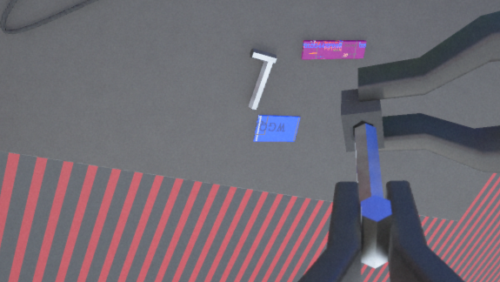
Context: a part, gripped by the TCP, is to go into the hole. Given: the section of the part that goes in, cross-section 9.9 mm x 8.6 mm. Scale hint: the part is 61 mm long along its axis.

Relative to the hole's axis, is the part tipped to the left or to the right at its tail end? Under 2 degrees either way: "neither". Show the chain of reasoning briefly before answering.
Tip at [365, 131]
50 mm back along its center line: [373, 231]
If it were straight, that would be at [370, 214]
The difference has a component of 1.8 px to the right
At about 3.1 px/mm, that's 1.8 / 3.1 = 0.6 mm
Its tail end leans asin(0.6 / 50) = 1° that way, so its tip points to the left
So: neither

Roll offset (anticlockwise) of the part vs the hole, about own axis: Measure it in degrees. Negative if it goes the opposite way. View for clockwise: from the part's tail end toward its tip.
-6

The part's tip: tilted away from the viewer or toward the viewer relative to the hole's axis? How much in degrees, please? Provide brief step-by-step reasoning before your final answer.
If it were straight, the part would be seen about 31° from end-on
It's seen about 41° from end-on
Its tail end leans 41 - 31 = 10° away from the viewer, so its tip points toward the viewer
So: Toward, 10 degrees

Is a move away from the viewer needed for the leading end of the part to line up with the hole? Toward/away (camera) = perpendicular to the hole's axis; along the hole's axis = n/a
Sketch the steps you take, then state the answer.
Tip at [365, 131], hole at [363, 132]
Gap along the axis ≈ 13.1 mm
Pushed straight in, it lands at [364, 115]
Its miss has a component of 16.3 px toward the viewer
Scale that way ≈ 1.99 px/mm
Offset = 16.3 / 1.99 = 8.2 mm
So: Yes
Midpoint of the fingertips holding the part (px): [372, 206]
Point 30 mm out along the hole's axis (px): [365, 172]
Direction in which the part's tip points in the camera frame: [-0.01, -0.72, 0.69]
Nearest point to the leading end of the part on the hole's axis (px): [364, 148]
